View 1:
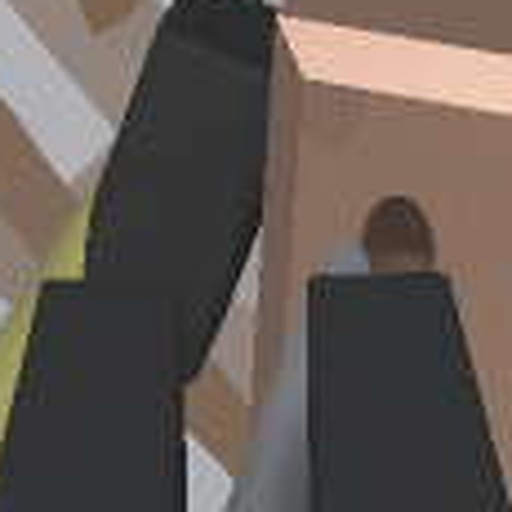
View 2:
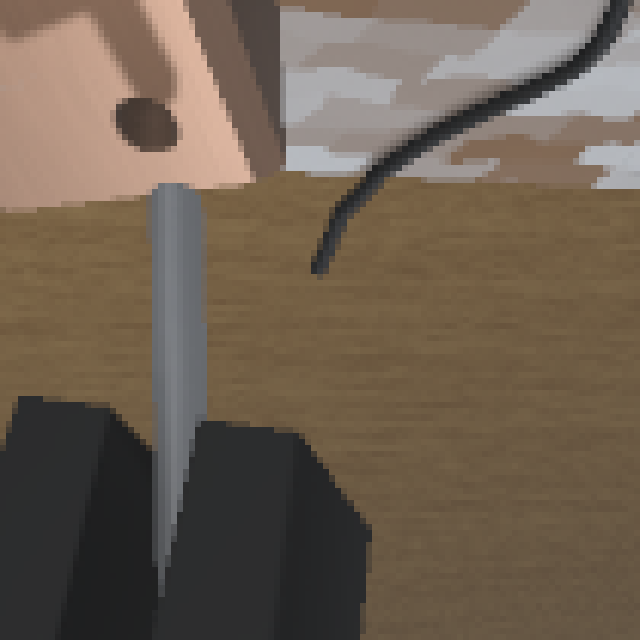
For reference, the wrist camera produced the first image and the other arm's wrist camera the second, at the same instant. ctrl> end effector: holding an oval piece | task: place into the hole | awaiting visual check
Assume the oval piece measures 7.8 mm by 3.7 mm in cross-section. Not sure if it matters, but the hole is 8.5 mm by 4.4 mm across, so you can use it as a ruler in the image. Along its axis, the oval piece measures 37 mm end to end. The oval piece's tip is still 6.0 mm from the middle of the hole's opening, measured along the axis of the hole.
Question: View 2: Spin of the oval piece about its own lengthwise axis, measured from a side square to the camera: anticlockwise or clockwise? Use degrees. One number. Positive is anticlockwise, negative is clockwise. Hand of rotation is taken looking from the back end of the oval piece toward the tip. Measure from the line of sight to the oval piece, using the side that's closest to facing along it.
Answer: +9
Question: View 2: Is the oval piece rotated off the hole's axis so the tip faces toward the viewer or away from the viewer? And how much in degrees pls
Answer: 10 deg toward
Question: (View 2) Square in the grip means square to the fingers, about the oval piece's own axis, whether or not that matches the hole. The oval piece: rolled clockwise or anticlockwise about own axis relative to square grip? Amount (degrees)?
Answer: 8 deg clockwise
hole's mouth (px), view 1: (395, 260)
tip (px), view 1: (341, 304)
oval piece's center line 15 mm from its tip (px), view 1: (294, 435)
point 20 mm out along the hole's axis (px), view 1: (322, 485)
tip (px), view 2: (176, 196)
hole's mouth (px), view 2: (146, 125)
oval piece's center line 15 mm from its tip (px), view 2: (180, 395)
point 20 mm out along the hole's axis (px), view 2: (149, 370)
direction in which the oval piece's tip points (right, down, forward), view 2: [0.00, -0.95, 0.31]
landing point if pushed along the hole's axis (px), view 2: (174, 126)
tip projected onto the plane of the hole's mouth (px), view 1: (362, 243)
